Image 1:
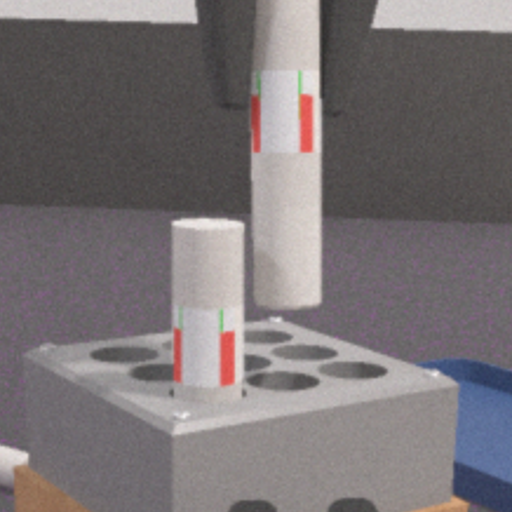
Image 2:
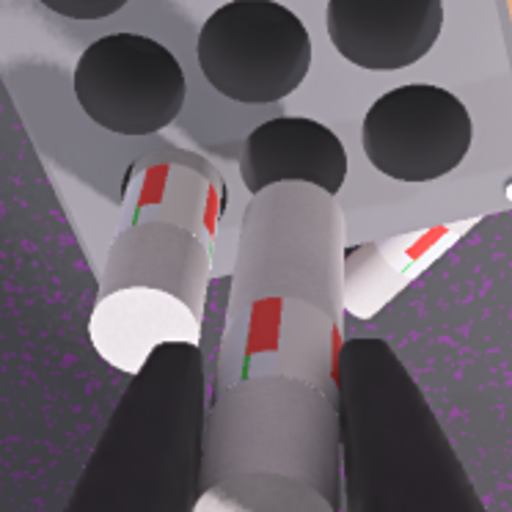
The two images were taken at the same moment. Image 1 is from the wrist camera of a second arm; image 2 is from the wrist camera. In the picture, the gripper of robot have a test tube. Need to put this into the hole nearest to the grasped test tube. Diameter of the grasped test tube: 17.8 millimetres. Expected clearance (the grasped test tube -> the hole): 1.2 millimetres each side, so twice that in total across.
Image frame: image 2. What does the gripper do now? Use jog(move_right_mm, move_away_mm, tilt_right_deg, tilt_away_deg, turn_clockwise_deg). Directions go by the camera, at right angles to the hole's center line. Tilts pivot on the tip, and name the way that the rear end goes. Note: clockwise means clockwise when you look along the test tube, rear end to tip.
jog(-0.9, 0.1, 1, 4, 0)
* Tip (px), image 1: [287, 305]
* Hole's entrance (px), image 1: [283, 380]
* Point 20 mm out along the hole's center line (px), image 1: [284, 308]
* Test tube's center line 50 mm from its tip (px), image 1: [285, 111]
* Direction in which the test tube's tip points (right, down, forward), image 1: [0.01, 0.97, 0.25]
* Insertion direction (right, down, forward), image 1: [-0.03, 0.95, 0.32]
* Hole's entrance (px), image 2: [293, 164]
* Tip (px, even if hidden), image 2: [293, 223]
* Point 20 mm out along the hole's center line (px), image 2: [289, 221]
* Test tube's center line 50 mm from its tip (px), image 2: [278, 389]
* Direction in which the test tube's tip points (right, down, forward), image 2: [0.05, -0.51, 0.86]
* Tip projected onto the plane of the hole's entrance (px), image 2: [297, 164]
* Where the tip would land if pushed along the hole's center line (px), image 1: [286, 380]
